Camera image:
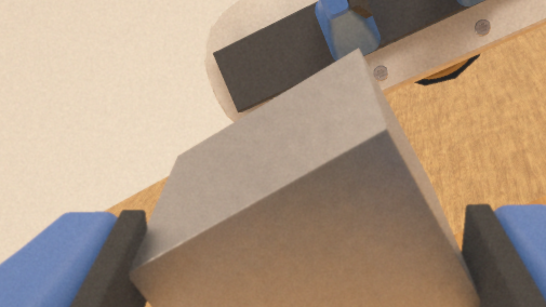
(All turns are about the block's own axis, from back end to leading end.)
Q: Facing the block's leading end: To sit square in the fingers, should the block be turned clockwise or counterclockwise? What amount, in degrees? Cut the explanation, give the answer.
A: counterclockwise, 30°
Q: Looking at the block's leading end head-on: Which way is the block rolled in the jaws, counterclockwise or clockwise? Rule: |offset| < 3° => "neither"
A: clockwise
